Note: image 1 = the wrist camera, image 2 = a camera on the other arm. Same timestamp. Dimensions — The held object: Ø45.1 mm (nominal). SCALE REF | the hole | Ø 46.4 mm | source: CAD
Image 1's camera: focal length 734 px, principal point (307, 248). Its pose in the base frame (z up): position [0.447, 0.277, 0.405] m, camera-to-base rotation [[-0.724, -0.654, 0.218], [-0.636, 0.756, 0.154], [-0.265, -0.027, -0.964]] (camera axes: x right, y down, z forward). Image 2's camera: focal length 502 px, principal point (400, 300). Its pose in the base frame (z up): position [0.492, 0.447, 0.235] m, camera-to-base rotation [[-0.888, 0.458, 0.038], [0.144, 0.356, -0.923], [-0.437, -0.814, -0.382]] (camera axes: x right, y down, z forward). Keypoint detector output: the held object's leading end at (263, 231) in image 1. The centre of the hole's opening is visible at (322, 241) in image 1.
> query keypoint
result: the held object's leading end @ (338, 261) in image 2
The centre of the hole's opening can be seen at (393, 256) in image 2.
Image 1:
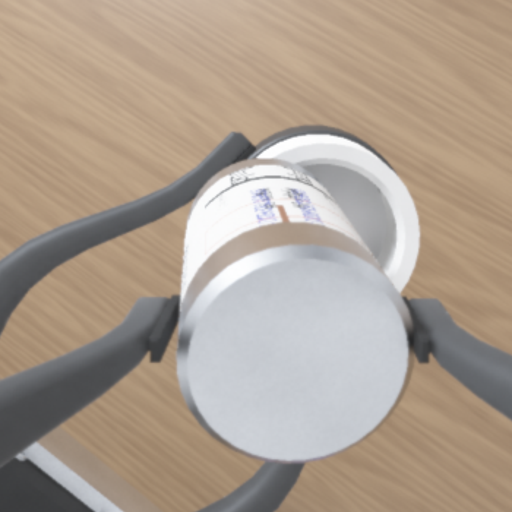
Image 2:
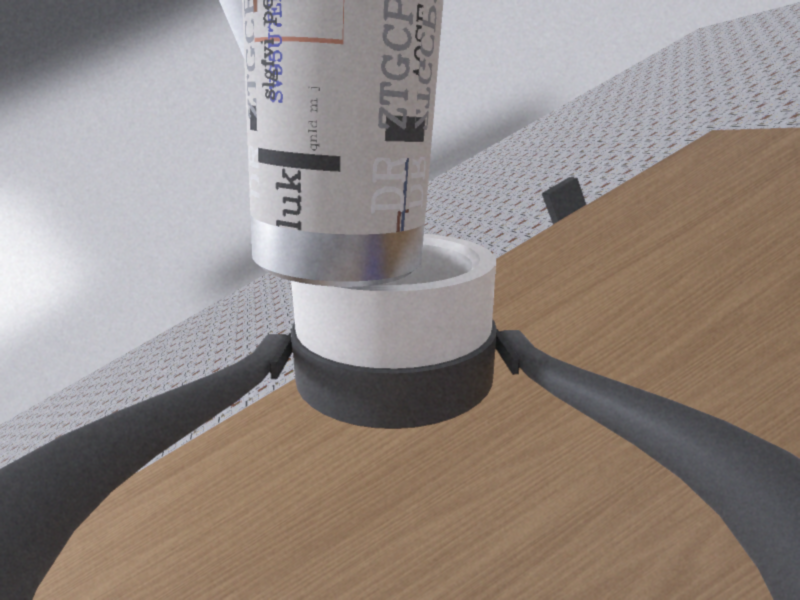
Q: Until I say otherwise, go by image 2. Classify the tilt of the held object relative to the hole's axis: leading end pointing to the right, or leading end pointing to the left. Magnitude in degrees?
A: 4.2° left
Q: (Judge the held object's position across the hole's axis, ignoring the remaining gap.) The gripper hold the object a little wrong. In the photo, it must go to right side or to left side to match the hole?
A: Right side
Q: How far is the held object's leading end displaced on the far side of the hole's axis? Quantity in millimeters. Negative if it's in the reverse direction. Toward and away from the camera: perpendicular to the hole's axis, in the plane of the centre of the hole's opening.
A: -9.7
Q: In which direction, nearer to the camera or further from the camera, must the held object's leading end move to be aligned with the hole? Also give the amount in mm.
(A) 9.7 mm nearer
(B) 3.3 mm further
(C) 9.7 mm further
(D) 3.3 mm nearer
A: C
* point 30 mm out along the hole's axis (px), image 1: (333, 269)
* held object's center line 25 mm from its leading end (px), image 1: (270, 258)
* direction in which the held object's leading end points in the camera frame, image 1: [-0.13, -0.30, 0.94]
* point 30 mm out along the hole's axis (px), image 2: (391, 150)
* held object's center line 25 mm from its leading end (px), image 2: (340, 167)
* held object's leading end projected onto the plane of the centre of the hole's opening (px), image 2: (338, 267)
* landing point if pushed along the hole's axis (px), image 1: (263, 230)
